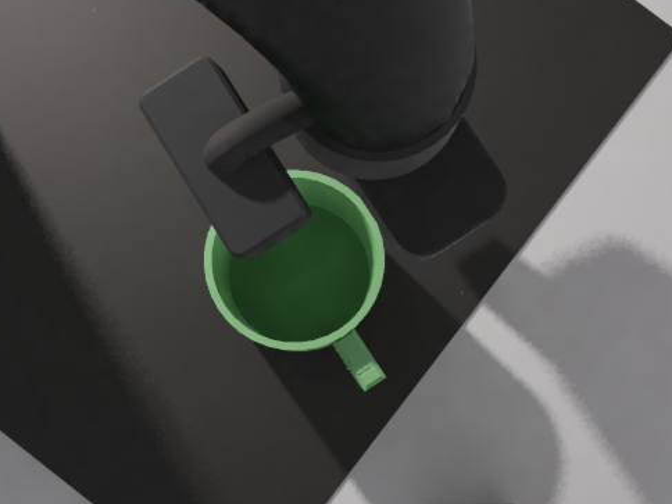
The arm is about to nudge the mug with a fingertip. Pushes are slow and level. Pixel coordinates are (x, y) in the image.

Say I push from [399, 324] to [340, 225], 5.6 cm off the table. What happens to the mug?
It slides, and turns counterclockwise by about 40° (seen from above).
